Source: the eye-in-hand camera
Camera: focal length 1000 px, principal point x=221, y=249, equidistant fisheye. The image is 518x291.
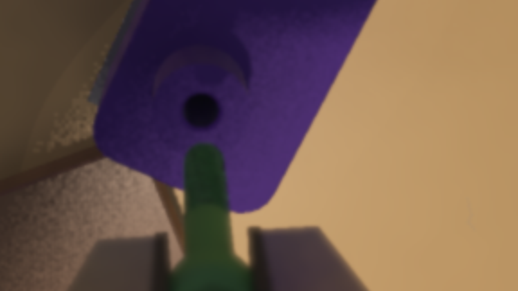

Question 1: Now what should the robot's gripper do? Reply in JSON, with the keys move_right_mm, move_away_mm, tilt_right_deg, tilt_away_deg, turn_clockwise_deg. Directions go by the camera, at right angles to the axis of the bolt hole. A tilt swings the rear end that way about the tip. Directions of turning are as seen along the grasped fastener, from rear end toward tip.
{"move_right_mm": 0.0, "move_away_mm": 0.0, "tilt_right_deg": 0, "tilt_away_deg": 0, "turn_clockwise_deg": 0}

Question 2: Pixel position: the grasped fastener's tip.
x=203, y=160

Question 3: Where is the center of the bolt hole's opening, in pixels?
x=201, y=111

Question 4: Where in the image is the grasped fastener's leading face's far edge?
x=205, y=179

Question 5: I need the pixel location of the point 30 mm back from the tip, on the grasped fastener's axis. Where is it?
x=210, y=264

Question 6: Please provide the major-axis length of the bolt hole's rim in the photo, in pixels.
36 px

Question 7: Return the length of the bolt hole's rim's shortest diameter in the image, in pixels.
35 px

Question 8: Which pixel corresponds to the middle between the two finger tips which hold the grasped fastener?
x=208, y=250

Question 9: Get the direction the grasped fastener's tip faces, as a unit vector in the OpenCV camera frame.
[-0.04, -0.41, 0.91]

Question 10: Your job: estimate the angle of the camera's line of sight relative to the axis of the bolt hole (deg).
16.0 degrees

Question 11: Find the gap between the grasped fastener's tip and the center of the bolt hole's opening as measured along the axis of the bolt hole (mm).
21.7 mm

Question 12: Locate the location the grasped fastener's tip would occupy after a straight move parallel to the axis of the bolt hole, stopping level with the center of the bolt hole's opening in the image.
x=200, y=111
